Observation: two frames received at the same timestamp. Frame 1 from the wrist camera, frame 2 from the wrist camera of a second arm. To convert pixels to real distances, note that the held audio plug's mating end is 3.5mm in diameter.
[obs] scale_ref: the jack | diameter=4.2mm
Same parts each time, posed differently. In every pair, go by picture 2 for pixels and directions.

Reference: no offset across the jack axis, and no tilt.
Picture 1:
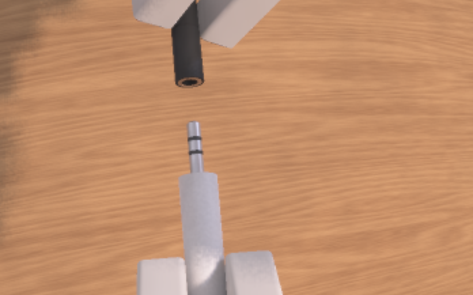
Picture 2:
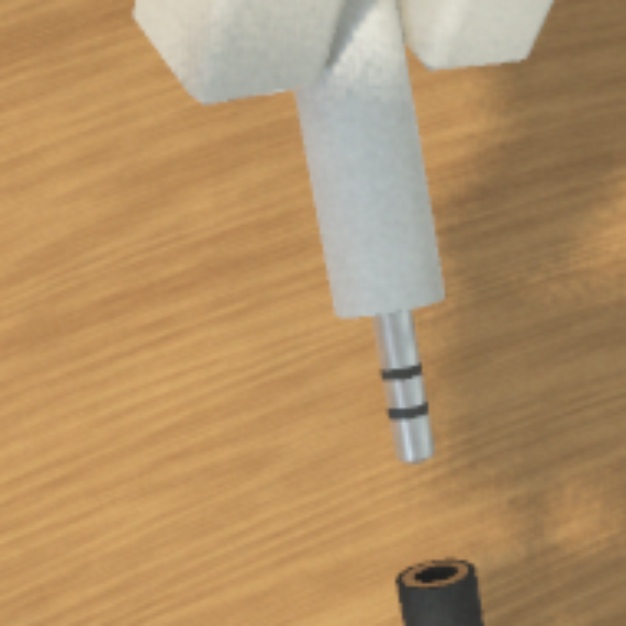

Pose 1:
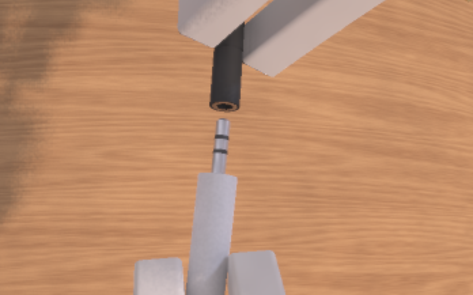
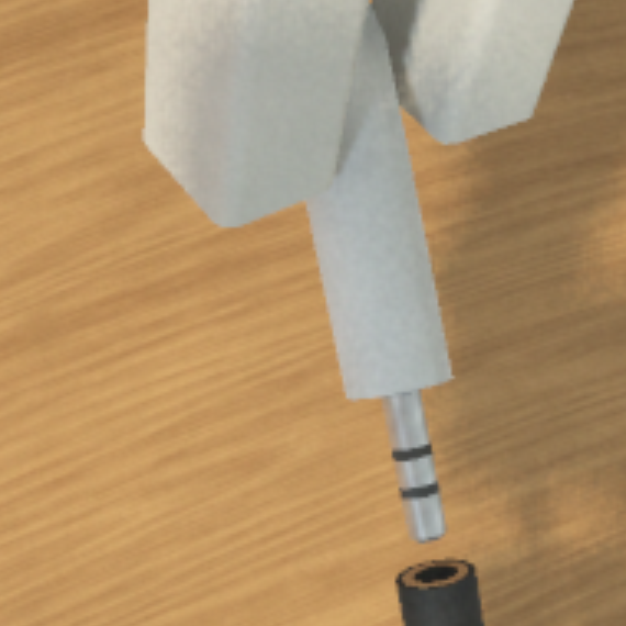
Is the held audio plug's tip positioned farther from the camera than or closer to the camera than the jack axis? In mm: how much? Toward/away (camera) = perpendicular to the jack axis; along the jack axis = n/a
0.0 mm
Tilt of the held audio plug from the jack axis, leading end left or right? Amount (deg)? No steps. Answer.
2 degrees right
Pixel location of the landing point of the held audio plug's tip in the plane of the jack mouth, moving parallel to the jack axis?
(434, 574)

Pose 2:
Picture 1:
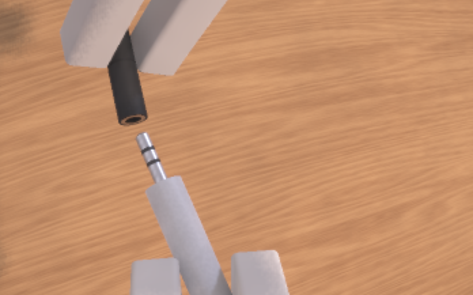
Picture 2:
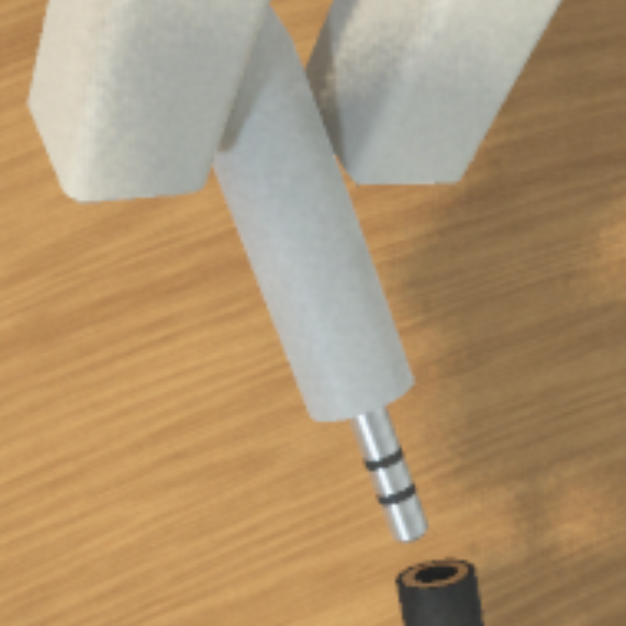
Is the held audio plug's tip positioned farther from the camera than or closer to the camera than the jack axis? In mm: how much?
0.5 mm farther
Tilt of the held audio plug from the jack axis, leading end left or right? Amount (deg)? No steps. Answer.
9 degrees right
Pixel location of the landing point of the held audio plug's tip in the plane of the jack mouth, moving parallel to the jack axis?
(418, 575)

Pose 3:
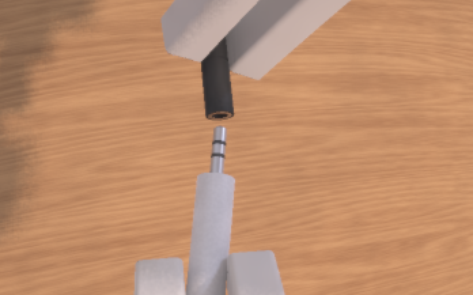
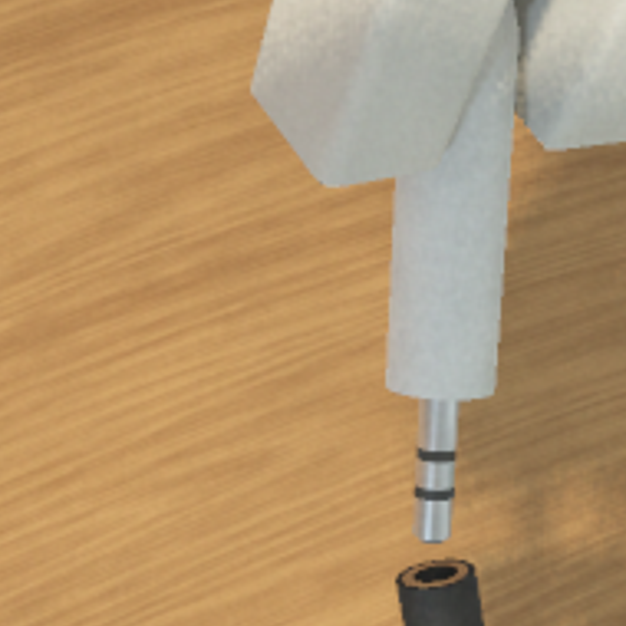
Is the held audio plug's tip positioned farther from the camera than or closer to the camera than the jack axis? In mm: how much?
0.0 mm
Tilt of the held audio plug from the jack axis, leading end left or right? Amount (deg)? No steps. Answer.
12 degrees left
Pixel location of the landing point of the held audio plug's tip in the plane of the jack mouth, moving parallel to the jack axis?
(437, 573)
